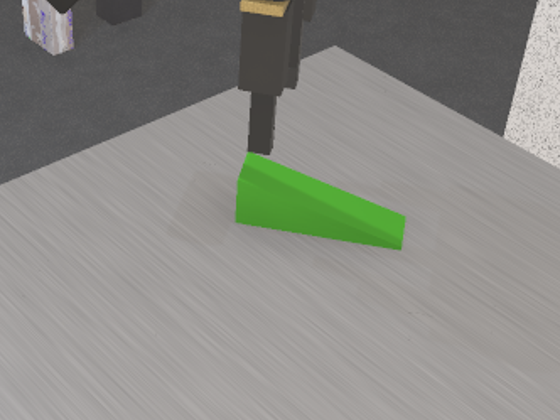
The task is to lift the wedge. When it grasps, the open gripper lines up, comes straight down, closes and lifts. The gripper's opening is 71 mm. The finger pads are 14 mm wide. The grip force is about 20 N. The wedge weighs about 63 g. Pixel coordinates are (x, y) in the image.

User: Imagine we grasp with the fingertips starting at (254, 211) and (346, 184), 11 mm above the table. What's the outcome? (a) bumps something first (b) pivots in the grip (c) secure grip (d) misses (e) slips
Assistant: a
